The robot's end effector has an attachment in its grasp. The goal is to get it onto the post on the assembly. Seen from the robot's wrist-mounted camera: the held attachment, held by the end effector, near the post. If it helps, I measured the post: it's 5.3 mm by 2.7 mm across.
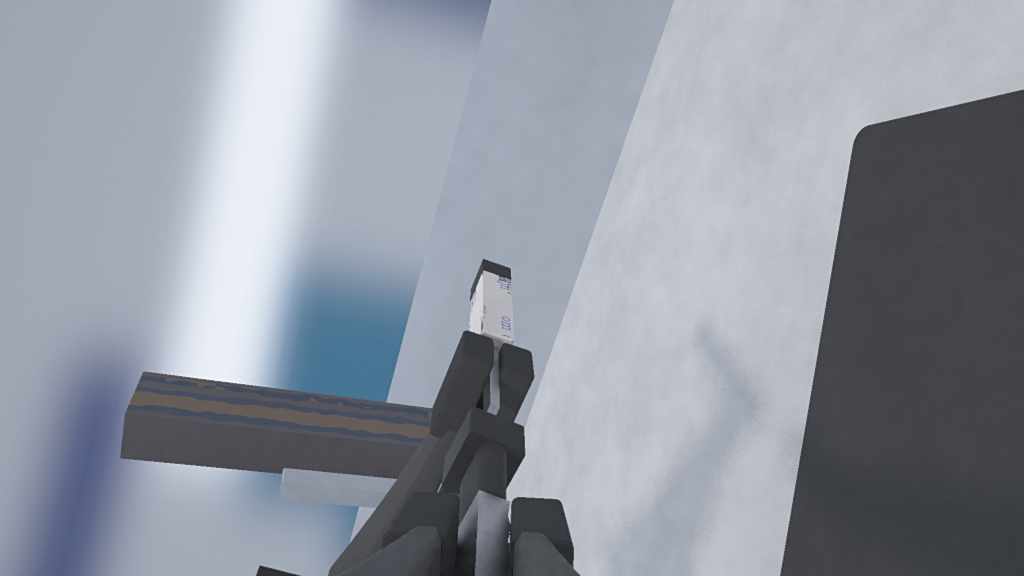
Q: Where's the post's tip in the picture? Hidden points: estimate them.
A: (491, 413)

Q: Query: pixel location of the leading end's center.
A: (484, 442)

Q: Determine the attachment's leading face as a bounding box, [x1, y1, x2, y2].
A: [443, 404, 525, 479]

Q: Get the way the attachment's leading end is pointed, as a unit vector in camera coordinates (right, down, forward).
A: [-0.01, -0.39, 0.92]

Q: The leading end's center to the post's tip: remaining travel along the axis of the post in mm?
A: 32.1 mm

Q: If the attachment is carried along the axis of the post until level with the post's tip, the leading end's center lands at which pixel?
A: (484, 366)

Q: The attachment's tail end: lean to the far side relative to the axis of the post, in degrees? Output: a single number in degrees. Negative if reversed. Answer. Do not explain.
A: -2

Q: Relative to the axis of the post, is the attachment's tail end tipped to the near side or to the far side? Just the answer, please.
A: near side

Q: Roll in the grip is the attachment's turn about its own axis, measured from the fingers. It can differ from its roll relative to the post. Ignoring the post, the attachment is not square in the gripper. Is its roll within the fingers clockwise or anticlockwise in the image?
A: Clockwise

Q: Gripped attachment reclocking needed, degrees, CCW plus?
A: +22°

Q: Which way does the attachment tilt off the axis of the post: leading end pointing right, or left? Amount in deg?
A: right, 1°

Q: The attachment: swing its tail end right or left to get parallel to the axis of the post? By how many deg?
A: right, 1°

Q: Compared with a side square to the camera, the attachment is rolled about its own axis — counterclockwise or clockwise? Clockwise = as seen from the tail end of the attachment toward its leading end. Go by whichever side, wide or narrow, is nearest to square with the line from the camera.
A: clockwise

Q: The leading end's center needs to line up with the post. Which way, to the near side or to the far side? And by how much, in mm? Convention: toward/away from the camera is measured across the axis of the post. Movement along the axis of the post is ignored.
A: far side, 14.5 mm

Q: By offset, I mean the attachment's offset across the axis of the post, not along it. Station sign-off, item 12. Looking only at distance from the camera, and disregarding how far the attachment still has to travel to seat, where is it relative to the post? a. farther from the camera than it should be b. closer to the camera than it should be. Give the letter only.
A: b

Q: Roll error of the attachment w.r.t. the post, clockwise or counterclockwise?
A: clockwise

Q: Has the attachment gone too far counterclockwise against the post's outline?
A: No
